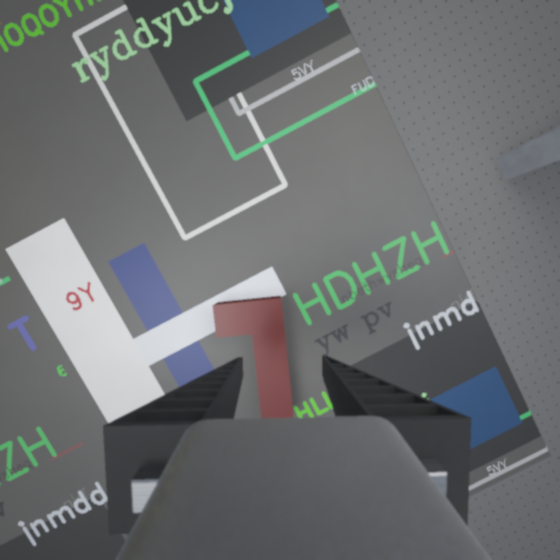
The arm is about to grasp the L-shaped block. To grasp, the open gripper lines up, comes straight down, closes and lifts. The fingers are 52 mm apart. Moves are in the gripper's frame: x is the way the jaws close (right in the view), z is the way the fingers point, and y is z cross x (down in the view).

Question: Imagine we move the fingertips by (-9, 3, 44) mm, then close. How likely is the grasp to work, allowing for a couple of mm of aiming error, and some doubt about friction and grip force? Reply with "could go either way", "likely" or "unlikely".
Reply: likely

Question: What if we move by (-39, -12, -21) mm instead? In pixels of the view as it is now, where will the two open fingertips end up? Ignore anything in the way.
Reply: (169, 361) and (260, 360)
